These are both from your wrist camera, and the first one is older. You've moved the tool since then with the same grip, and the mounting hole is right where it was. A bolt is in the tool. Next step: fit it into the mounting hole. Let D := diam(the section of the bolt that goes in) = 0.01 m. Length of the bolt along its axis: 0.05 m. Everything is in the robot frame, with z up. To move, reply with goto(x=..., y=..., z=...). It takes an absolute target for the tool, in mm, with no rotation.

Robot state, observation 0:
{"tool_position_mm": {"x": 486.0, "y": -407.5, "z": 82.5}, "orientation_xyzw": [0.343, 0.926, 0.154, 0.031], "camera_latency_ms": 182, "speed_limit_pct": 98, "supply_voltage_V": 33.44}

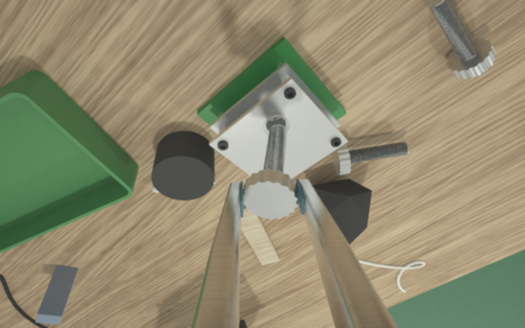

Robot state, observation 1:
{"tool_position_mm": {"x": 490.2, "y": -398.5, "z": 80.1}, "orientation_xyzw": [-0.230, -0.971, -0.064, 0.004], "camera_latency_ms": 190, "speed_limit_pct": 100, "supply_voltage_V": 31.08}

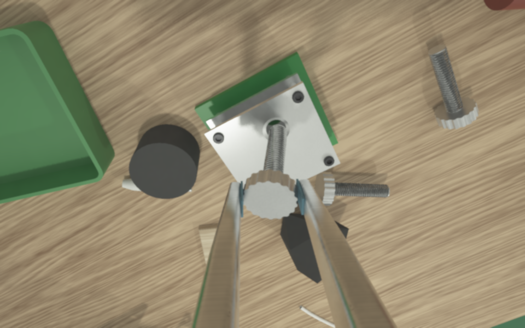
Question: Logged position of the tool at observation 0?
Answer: {"x": 486.0, "y": -407.5, "z": 82.5}

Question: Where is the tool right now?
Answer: {"x": 490.2, "y": -398.5, "z": 80.1}
